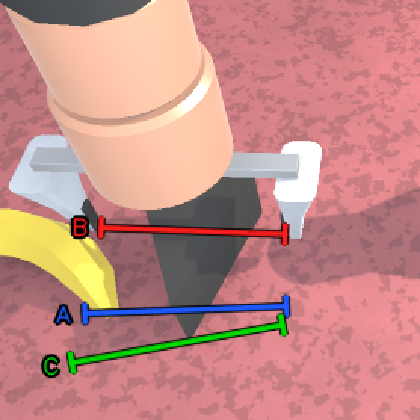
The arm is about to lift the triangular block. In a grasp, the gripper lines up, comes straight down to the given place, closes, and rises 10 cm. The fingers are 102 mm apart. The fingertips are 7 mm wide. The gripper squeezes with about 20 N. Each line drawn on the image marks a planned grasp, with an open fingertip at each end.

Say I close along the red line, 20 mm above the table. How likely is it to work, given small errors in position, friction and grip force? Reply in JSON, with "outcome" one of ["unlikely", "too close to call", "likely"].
{"outcome": "likely"}
